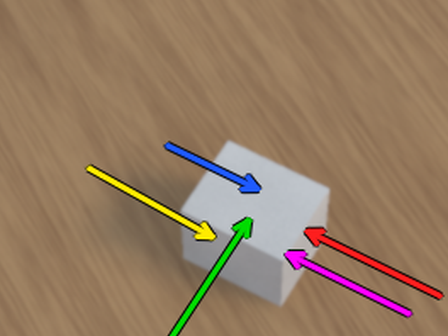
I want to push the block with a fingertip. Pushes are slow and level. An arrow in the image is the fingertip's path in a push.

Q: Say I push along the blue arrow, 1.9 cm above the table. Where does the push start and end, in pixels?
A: From [167, 145] to [257, 189]

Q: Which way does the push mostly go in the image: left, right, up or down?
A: right

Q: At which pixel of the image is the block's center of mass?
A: [254, 224]

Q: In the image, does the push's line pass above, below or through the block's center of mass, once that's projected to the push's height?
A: Above it

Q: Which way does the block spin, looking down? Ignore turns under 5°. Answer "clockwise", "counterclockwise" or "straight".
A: clockwise
